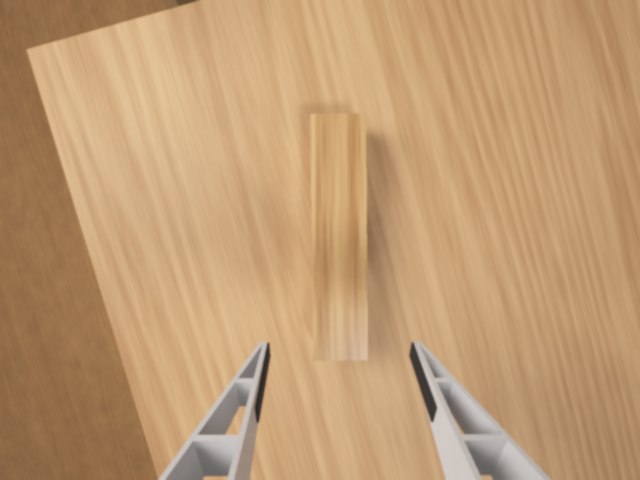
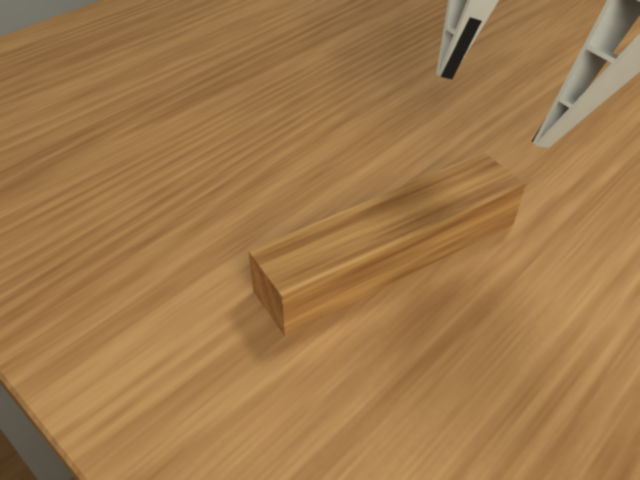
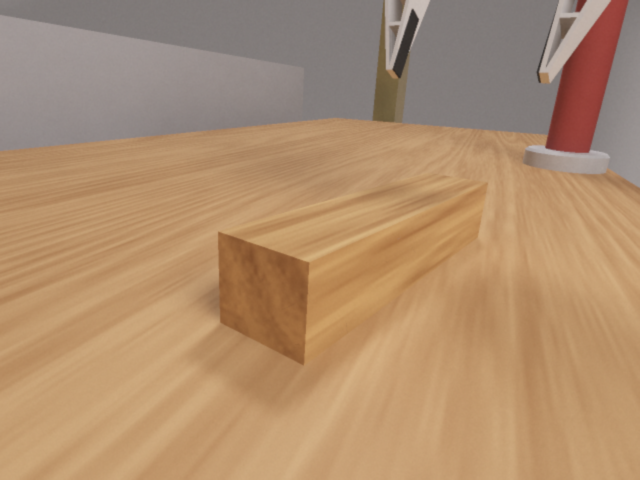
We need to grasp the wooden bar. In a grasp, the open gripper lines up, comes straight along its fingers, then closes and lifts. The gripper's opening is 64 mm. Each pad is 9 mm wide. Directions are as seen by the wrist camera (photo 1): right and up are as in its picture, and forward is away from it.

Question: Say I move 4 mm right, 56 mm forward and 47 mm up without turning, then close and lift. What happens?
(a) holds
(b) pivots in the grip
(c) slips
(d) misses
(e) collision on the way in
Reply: a

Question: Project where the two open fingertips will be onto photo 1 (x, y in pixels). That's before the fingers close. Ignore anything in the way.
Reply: [290, 244] and [389, 244]

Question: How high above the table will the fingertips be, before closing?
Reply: 22 mm

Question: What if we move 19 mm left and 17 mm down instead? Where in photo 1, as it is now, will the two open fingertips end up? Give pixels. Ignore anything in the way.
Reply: [228, 386] and [368, 386]

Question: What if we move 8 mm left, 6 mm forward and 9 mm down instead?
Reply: [254, 364] and [389, 364]

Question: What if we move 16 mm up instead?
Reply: [270, 314] and [410, 314]

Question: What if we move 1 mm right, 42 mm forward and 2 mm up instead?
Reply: [284, 321] and [391, 321]

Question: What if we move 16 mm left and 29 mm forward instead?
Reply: [249, 330] and [364, 329]

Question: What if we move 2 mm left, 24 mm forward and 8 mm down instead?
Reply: [273, 347] and [393, 347]

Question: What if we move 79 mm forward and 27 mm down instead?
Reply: [288, 347] and [377, 347]

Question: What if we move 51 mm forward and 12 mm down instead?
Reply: [283, 338] and [386, 338]
